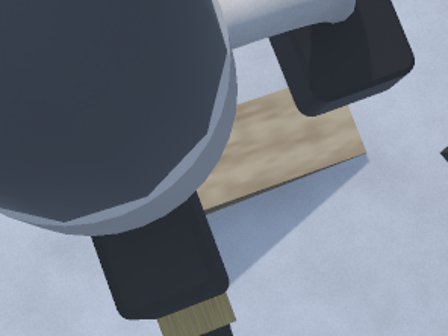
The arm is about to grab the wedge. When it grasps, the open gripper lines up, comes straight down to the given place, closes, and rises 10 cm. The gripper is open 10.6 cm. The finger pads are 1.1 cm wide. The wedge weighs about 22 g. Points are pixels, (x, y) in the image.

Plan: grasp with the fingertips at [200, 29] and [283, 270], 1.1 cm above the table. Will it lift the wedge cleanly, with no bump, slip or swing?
Yes.
